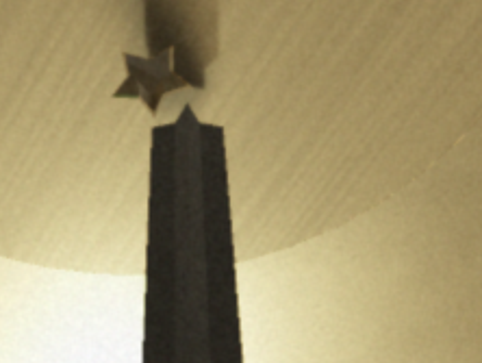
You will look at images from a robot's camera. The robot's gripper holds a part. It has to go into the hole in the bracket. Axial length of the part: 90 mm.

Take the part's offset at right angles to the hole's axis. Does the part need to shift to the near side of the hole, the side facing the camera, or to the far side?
near
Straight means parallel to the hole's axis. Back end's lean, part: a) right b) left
b
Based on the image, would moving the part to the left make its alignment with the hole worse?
No
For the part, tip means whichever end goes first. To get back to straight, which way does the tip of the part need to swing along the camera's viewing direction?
Toward the camera
